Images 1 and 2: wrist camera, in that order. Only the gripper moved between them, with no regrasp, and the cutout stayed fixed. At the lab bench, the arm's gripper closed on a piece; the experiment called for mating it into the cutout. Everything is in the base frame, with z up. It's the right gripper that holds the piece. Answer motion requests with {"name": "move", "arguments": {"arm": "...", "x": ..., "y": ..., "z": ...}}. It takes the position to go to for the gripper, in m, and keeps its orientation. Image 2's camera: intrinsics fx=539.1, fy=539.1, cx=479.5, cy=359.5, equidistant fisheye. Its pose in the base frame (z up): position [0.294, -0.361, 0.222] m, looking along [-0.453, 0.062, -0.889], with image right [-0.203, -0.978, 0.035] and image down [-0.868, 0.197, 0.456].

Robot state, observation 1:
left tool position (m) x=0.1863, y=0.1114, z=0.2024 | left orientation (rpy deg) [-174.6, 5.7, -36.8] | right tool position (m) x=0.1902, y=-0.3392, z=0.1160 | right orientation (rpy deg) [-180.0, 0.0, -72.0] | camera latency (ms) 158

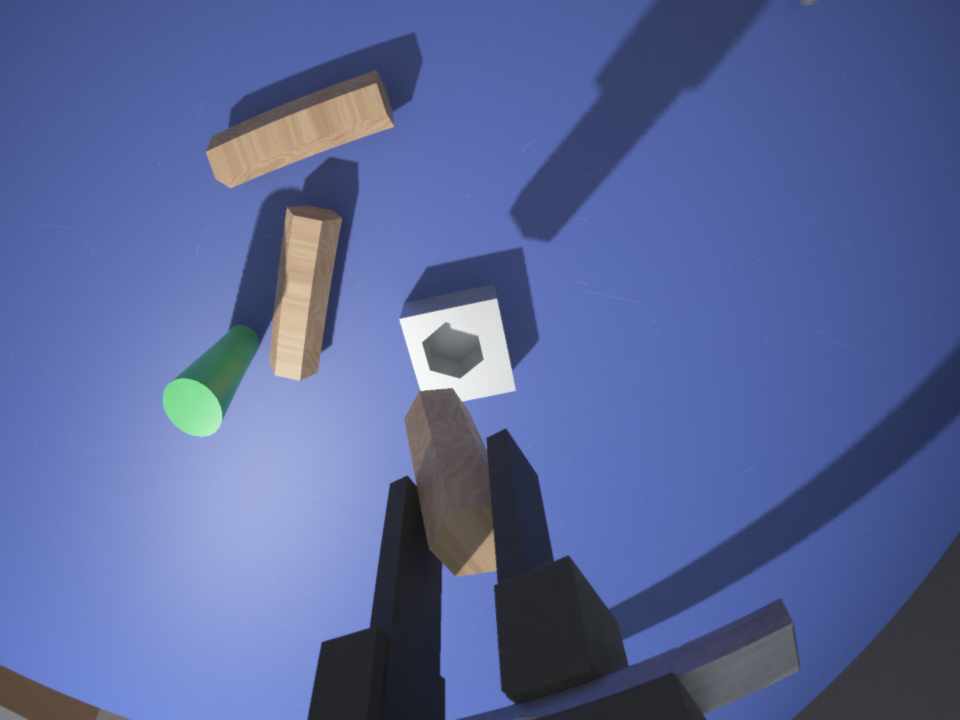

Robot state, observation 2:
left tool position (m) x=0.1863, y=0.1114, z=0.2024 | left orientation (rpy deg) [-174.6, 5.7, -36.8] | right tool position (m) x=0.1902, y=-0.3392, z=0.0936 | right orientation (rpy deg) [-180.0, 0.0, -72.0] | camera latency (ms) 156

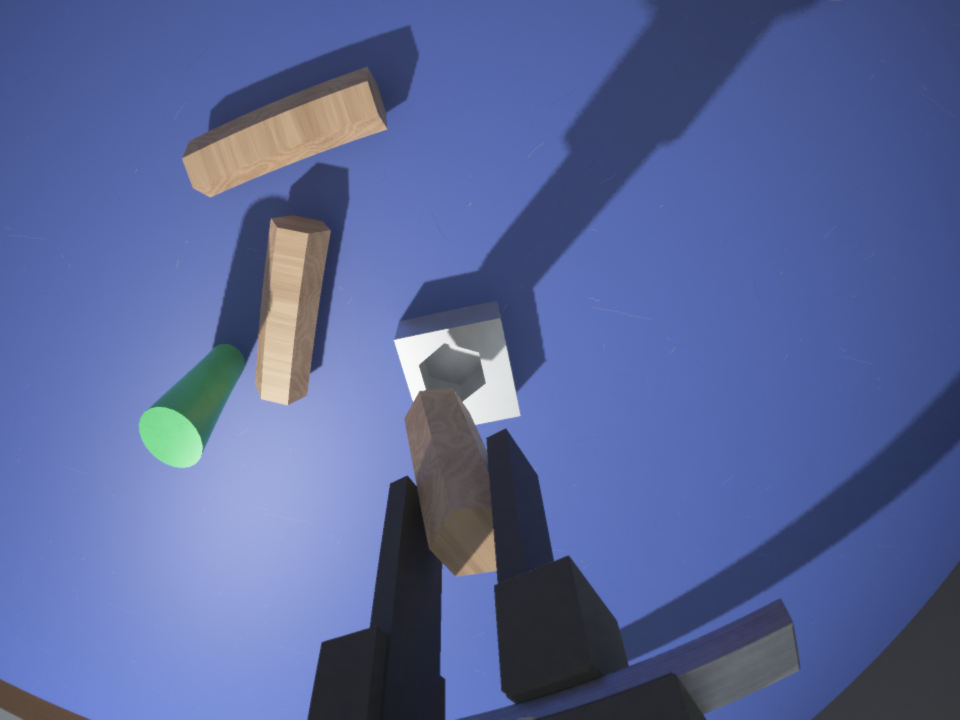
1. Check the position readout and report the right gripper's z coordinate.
0.0936 m
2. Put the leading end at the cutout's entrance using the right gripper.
{"name": "move", "arguments": {"arm": "right", "x": 0.1939, "y": -0.3460, "z": 0.0691}}
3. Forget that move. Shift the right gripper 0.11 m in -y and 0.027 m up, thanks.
{"name": "move", "arguments": {"arm": "right", "x": 0.1902, "y": -0.4492, "z": 0.1206}}
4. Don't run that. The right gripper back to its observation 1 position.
{"name": "move", "arguments": {"arm": "right", "x": 0.1902, "y": -0.3392, "z": 0.1160}}
